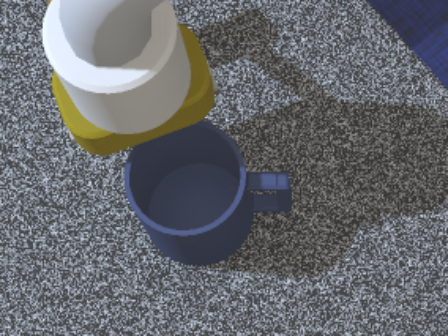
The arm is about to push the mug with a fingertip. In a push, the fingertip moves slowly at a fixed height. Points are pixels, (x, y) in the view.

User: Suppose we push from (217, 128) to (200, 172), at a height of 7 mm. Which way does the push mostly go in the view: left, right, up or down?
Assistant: down

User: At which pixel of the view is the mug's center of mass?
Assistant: (202, 197)

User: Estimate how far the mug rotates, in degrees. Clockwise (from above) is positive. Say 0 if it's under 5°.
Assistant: -27
